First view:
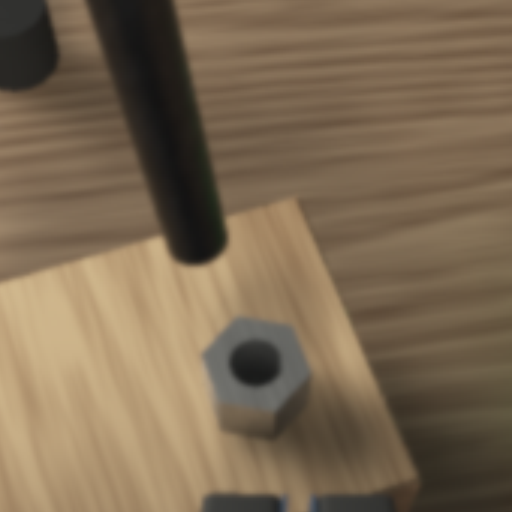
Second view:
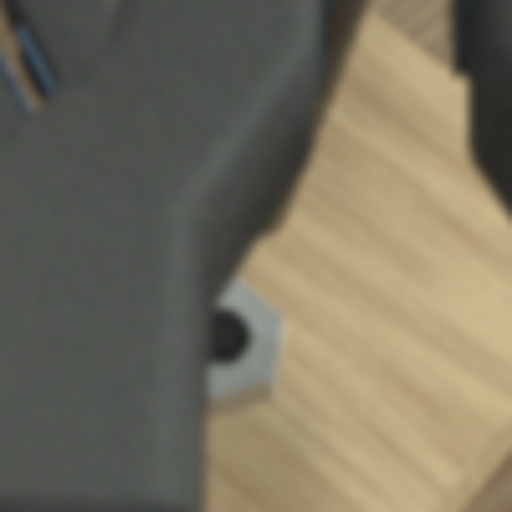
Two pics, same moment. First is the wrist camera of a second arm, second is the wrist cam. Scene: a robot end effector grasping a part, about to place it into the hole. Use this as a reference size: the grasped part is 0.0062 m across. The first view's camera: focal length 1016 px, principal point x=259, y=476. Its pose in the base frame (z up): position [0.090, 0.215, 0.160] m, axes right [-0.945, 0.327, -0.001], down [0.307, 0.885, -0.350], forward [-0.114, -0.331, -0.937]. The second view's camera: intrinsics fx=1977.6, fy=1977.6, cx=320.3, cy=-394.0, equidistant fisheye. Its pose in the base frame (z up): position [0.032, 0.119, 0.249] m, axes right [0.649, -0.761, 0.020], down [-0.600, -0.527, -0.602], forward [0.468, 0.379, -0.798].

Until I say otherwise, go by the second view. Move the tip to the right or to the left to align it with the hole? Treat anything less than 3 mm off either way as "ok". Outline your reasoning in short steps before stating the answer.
Tip at x=256, y=207, hole at x=220, y=336
Gap along the axis ≈ 29.0 mm
Pushed straight in, it lands at x=259, y=299
Its miss has a component of 41.2 px to the right
Scale that way ≈ 9.65 px/mm
Offset = 41.2 / 9.65 = 4.3 mm
=> left
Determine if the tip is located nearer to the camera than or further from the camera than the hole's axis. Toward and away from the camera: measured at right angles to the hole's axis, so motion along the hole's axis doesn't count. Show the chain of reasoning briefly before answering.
The second view: tip at x=256, y=207, hole at x=220, y=336
The first view: tip at x=197, y=240, hole at x=255, y=362
Let g be the gap along the axis, d the offset away from the second view's camera, and s the offset to the right in the second view
s ≈ 4.3 mm
In the second view it looks 11.5 mm out along the axis: 0.27 g + 0.96 d - 0.04 s = 11.5
In the first view it looks 11.8 mm out along the axis: 0.45 g - 0.8 d + 0.4 s = 11.8
Solving: g = 29.3 mm, d = 3.9 mm
=> further
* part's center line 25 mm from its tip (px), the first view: x=139, y=34
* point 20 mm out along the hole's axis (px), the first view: x=255, y=276
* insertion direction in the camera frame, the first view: [0.00, 0.35, 0.94]
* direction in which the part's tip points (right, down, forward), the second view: [-0.14, 0.61, 0.78]
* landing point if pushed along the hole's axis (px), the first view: x=211, y=373
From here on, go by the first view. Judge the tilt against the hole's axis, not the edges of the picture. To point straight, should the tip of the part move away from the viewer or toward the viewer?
away
